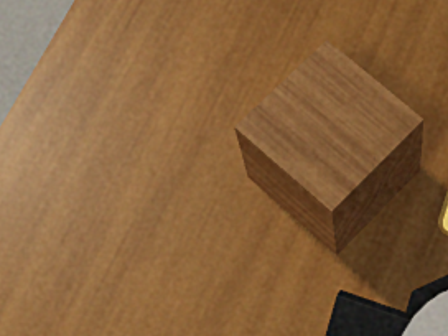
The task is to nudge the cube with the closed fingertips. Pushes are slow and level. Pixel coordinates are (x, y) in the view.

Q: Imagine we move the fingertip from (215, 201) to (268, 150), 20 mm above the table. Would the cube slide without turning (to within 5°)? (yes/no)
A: no
